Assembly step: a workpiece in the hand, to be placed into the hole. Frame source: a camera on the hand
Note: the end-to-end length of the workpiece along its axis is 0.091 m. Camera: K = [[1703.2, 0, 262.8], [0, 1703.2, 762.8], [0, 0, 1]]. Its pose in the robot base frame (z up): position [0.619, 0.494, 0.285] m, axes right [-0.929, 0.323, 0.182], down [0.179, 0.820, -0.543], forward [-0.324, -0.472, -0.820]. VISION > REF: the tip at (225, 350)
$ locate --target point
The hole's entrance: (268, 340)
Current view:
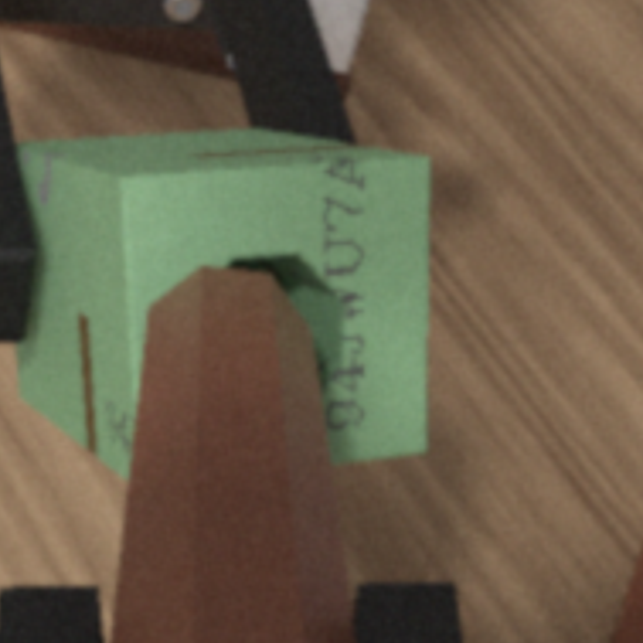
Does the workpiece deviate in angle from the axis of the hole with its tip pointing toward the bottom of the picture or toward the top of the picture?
up
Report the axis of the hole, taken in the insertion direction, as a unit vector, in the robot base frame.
[0.00, -0.83, -0.56]
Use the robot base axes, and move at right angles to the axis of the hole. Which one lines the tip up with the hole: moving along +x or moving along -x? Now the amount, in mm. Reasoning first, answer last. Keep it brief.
Move toward the bottom of the picture ≈ -2.4 mm, along [0.47, 0.50, -0.73]
Move to the far side ≈ 5.6 mm, along [-0.88, 0.26, -0.39]
x: -2.4 × 0.47 + 5.6 × -0.88 = -6.1 mm
Final answer: 6.1 mm -x
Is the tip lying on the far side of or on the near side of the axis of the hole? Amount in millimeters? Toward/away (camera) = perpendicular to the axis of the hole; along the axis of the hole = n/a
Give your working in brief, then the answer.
Tip at (225, 350), hole at (268, 340)
Gap along the axis ≈ 4.8 mm
Pushed straight in, it lands at (207, 341)
Its miss has a component of 56.3 px to the near side
Scale that way ≈ 9.97 px/mm
Offset = 56.3 / 9.97 = 5.6 mm
Final answer: 5.6 mm to the near side
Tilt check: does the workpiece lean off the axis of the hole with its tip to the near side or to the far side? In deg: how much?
15° to the far side
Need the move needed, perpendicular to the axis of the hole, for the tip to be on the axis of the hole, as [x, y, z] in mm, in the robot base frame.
[-6.1, 0.3, -0.4]
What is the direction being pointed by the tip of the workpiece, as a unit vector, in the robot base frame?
[-0.35, -0.84, -0.41]
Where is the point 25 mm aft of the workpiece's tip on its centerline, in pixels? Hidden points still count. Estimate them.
(226, 455)
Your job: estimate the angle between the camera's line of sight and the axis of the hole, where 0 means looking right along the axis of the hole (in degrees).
24
